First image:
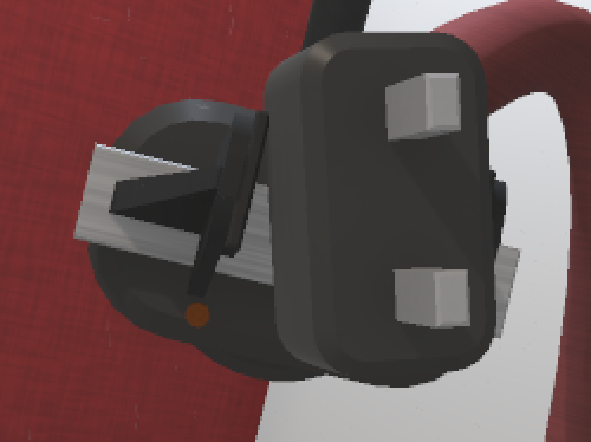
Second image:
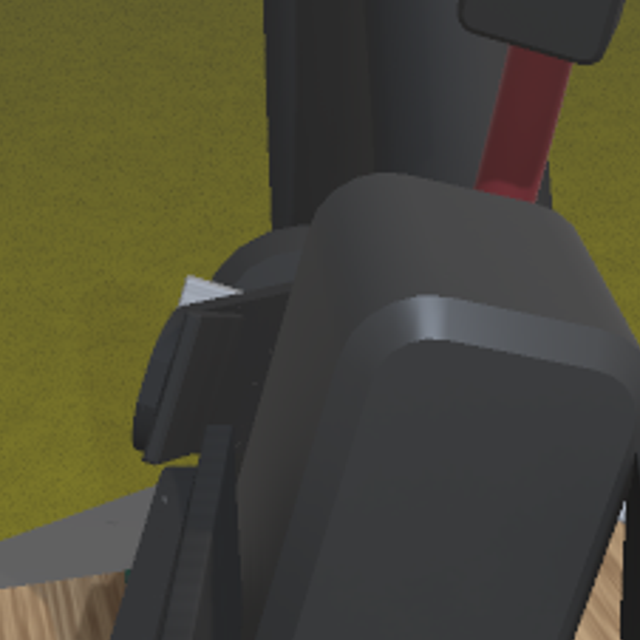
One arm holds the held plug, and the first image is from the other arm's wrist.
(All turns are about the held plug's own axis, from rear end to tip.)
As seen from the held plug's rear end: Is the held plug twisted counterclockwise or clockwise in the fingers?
clockwise
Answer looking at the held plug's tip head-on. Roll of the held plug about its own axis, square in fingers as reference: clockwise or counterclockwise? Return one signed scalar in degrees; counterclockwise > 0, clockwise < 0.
16
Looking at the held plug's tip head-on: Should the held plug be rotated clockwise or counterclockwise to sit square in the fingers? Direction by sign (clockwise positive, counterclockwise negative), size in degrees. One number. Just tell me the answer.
16
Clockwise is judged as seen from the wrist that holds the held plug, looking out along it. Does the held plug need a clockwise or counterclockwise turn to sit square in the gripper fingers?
counterclockwise
